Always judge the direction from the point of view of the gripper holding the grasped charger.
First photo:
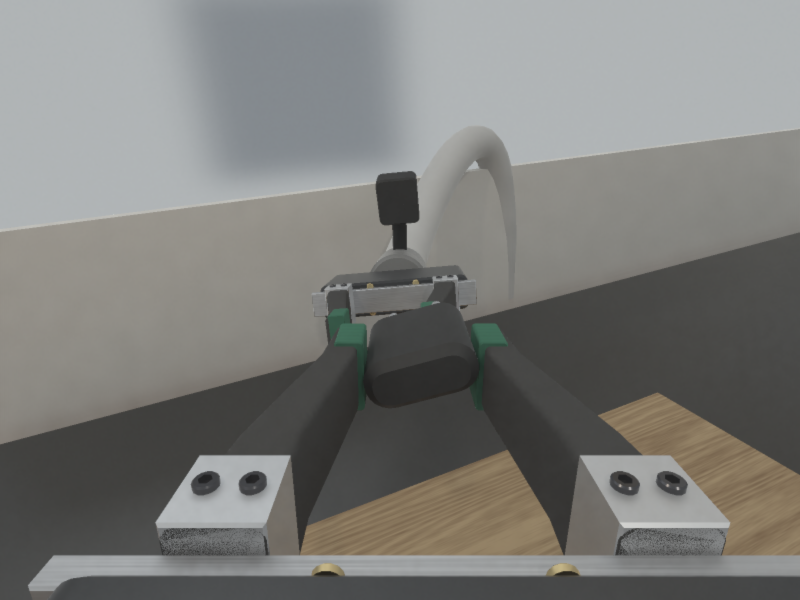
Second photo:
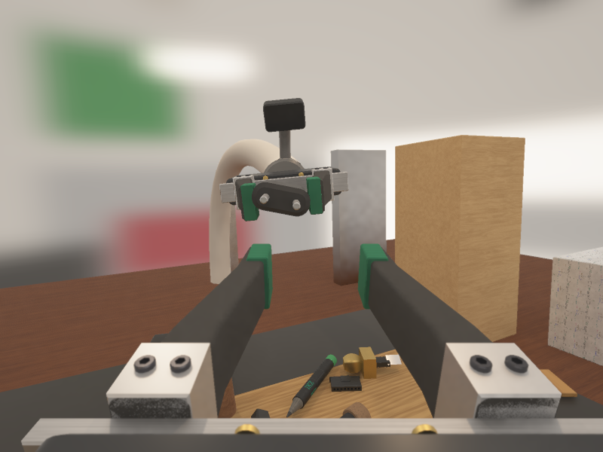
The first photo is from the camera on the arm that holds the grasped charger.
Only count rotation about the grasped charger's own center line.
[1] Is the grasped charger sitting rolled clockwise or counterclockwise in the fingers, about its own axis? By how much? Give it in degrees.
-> 17 deg counterclockwise

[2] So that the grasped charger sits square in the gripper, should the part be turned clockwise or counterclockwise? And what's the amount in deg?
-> 17 deg clockwise
